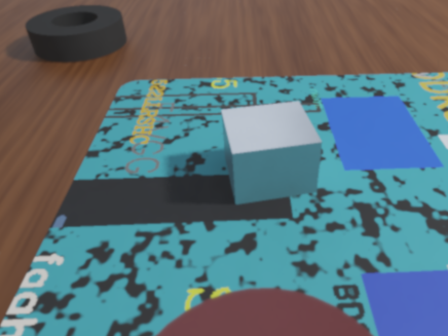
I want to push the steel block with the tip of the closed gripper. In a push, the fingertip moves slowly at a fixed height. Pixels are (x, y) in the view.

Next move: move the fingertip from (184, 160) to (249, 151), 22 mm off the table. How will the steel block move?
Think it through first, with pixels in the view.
In the view, it goes mostly right.
The center of mass is at (268, 150). Projected to the push's height, it's at (268, 134).
The push's line passes below the center of mass.
Pushing right, below the center of mass, turns it counterclockwise.
Answer: It slides, and turns counterclockwise by about 10° (seen from above).
